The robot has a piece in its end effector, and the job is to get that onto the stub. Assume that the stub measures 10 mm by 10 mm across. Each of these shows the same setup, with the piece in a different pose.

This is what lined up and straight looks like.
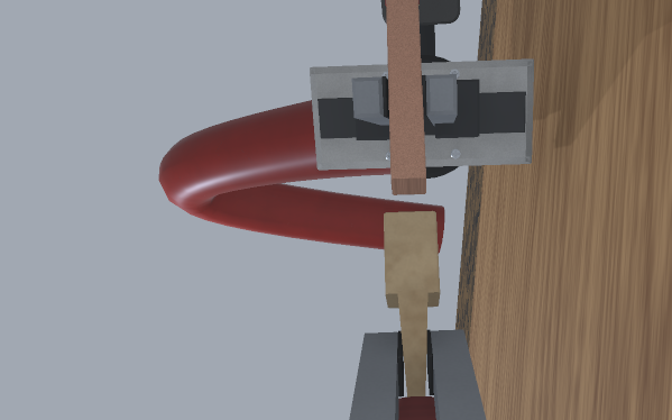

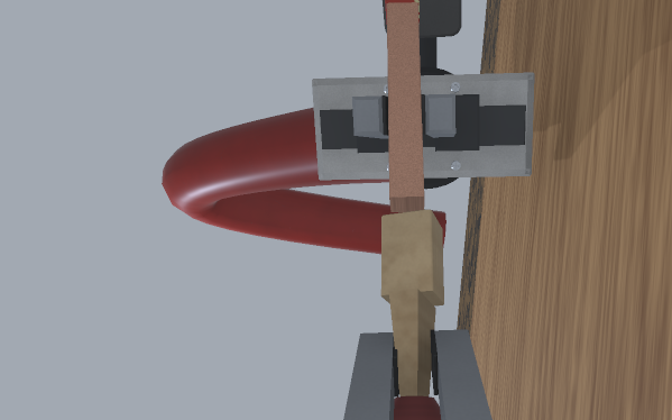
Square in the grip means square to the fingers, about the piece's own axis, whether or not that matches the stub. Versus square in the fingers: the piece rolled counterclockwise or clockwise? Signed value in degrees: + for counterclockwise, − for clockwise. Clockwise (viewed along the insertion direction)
+15
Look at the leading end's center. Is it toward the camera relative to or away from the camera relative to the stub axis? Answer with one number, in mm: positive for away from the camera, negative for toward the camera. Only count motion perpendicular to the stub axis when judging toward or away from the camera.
-3.1
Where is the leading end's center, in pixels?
[412, 222]

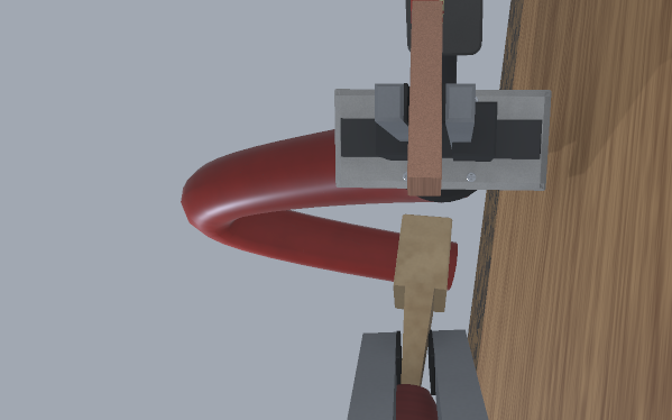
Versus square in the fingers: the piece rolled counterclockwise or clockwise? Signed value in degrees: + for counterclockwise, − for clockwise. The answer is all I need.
-1
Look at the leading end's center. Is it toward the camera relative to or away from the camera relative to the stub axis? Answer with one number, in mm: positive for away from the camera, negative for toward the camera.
+3.6
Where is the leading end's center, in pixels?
[427, 229]

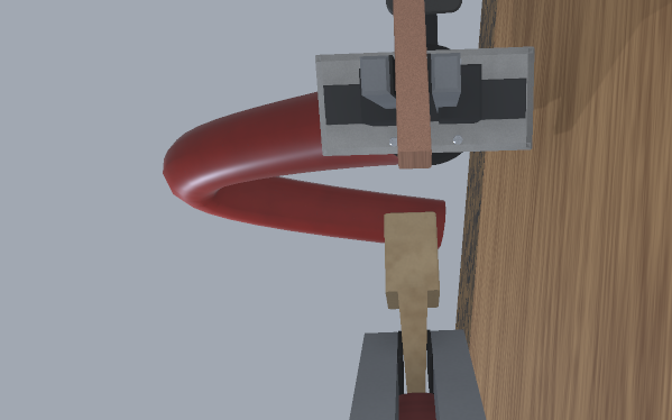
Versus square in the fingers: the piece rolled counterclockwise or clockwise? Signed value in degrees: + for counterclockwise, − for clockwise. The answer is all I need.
0
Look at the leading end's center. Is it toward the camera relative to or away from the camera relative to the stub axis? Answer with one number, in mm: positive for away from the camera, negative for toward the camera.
-1.9
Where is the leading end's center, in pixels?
[410, 224]

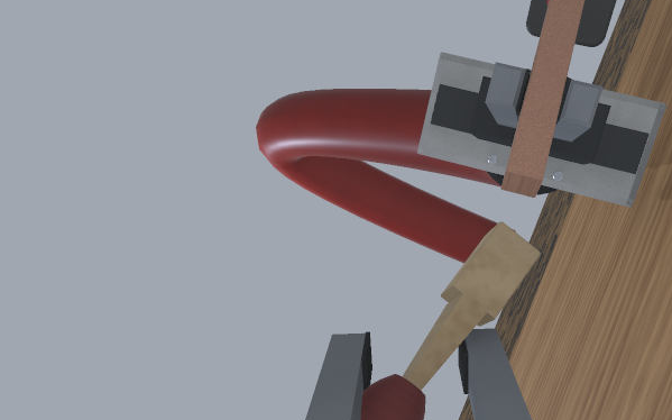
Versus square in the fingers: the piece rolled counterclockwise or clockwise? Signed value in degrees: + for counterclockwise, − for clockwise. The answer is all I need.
-14
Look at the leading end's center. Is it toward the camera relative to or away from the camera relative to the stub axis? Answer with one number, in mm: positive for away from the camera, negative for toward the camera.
+8.8
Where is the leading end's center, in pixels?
[512, 243]

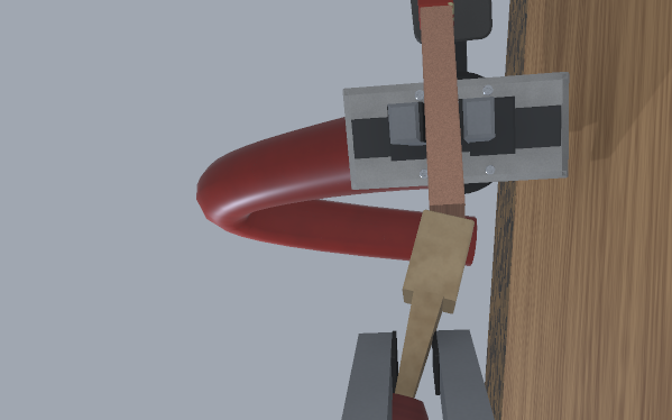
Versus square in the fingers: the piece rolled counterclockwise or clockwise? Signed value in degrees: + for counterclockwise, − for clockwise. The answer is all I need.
+1
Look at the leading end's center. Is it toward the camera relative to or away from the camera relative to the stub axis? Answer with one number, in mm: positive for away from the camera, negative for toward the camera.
-0.1
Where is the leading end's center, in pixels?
[448, 224]

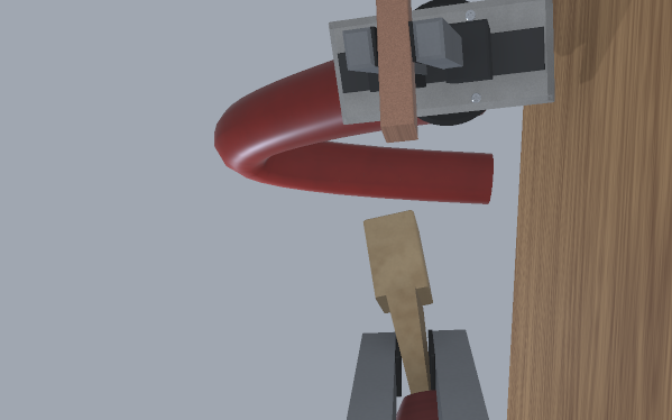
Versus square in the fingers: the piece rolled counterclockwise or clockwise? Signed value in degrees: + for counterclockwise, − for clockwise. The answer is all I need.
+7
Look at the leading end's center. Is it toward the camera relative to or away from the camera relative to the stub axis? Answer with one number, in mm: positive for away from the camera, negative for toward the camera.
-1.8
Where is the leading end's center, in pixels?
[391, 225]

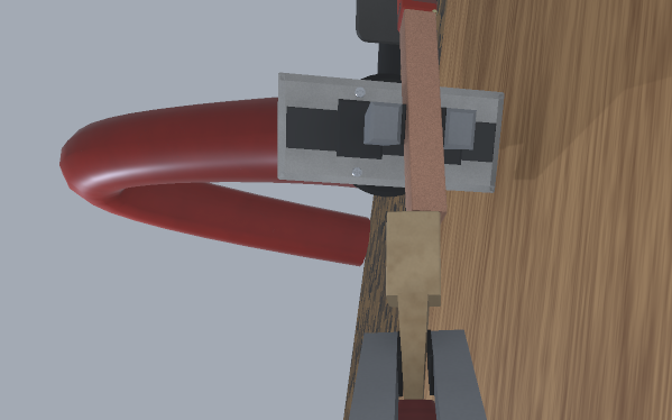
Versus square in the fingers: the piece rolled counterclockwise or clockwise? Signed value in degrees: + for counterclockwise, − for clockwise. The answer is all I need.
+2
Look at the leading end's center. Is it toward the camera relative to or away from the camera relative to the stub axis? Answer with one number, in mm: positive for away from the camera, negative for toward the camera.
-2.2
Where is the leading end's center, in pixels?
[414, 220]
